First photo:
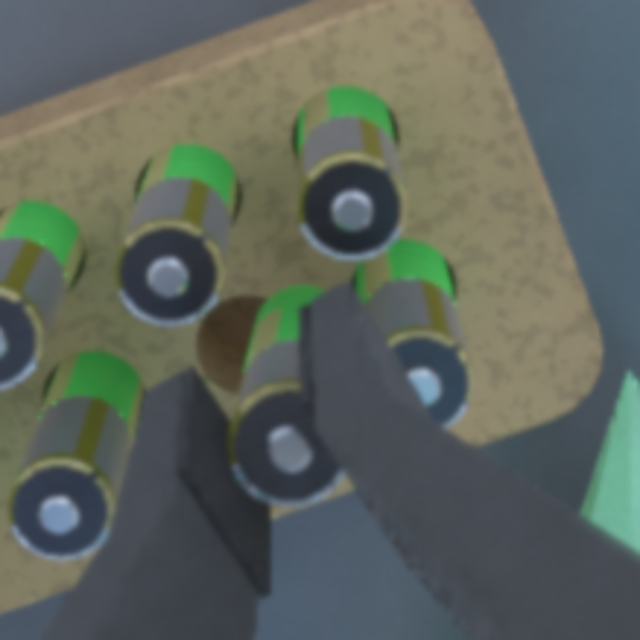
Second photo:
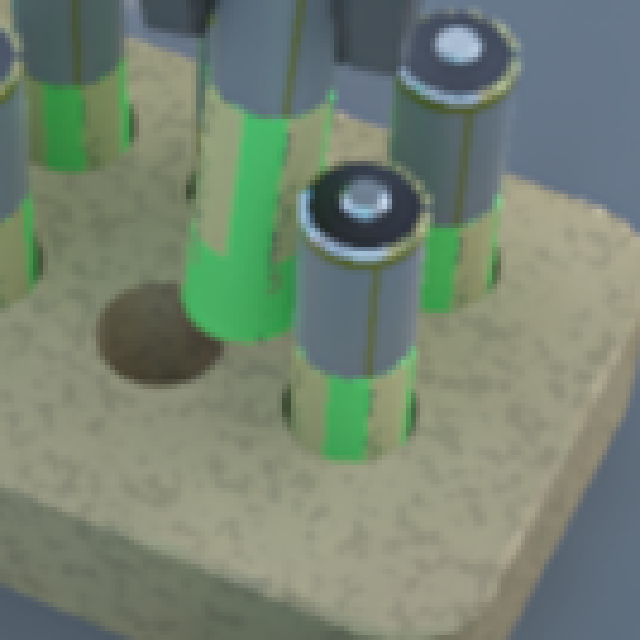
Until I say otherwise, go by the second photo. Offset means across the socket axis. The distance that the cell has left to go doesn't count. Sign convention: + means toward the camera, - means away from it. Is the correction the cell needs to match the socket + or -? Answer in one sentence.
The correction is -.
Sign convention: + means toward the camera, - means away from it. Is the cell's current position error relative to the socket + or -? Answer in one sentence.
The error is +.
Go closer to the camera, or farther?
Farther.
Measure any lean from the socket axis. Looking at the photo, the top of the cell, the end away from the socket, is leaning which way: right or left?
right
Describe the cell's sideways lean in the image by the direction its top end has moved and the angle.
Right, 4°
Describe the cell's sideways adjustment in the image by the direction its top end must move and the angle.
Left, 4°
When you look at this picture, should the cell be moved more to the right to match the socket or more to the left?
left
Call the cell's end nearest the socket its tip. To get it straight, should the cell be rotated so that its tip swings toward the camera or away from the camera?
Away from the camera
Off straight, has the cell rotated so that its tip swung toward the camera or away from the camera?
Toward the camera
